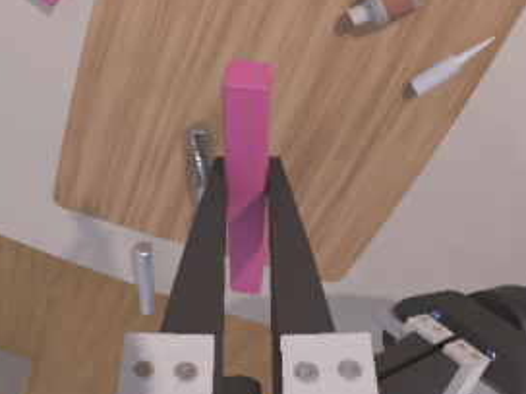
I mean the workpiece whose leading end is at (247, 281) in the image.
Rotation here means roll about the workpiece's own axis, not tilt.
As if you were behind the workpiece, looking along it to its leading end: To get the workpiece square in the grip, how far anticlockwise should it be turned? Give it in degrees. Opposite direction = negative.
9
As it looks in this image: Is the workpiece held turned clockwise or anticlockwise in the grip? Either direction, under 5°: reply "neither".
clockwise
